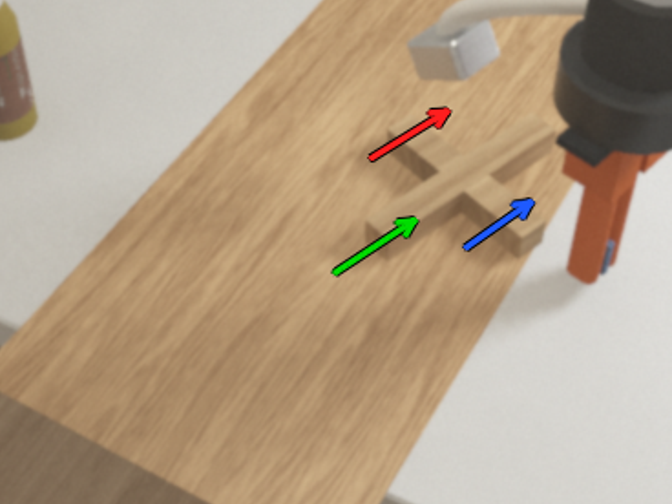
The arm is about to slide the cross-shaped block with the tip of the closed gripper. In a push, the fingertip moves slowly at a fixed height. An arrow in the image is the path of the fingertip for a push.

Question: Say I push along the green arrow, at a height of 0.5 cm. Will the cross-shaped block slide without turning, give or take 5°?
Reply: Yes.
